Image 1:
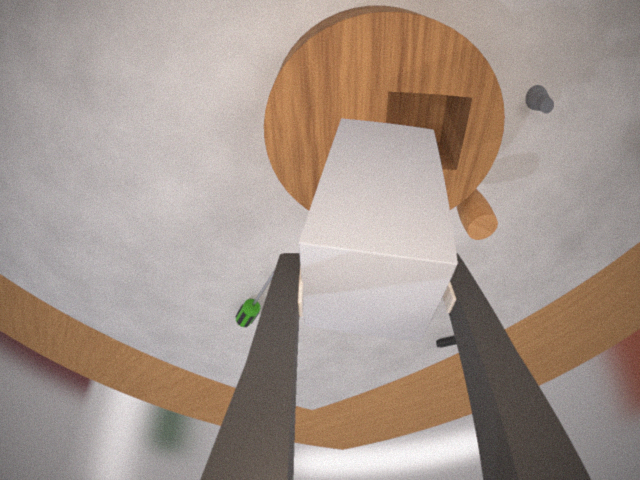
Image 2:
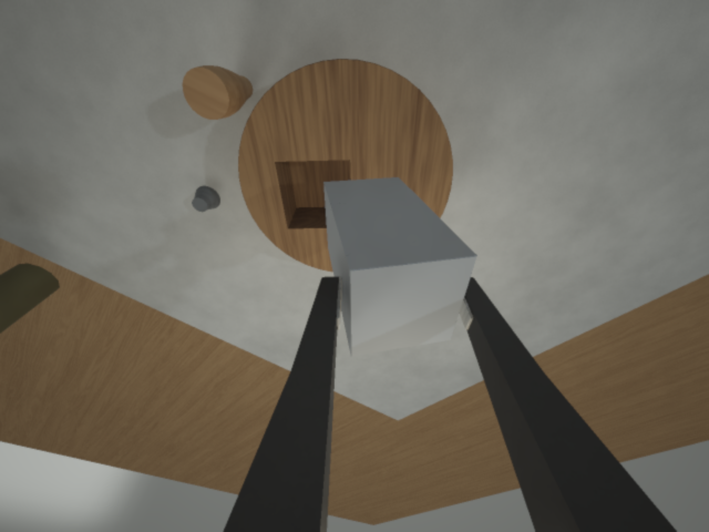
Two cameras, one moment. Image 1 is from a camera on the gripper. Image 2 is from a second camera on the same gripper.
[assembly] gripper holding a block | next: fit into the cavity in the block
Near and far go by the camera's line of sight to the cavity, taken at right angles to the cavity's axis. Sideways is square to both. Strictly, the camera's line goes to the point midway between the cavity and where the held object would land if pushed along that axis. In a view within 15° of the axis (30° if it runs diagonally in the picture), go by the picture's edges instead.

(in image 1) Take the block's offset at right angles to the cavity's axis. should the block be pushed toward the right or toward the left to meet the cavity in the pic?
toward the right
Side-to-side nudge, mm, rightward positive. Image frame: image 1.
27.8 mm
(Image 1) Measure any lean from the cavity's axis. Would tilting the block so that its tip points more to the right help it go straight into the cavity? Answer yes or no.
no
